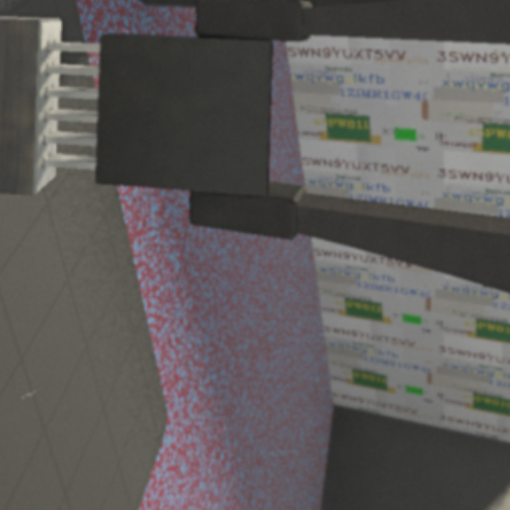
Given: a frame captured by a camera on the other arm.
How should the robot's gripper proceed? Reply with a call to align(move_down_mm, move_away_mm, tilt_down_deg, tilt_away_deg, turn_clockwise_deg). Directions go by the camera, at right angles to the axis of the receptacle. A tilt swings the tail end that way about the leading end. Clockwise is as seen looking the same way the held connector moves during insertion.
align(0.0, 0.0, 0, 0, 0)
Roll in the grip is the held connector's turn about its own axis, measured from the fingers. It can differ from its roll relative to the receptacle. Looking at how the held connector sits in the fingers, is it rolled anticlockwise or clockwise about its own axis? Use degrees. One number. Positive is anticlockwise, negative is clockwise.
0
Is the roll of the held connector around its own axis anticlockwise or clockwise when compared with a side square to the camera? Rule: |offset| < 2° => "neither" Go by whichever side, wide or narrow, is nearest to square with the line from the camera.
Anticlockwise
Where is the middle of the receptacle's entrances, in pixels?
(49, 102)
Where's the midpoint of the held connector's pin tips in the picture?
(50, 102)
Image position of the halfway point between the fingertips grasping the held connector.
(201, 107)
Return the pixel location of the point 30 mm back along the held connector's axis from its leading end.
(247, 113)
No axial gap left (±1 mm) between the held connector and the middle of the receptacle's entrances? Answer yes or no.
Yes
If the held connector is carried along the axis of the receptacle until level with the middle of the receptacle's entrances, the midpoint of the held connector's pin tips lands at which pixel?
(49, 102)
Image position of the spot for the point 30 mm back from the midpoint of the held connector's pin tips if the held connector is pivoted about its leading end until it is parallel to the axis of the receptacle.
(247, 113)
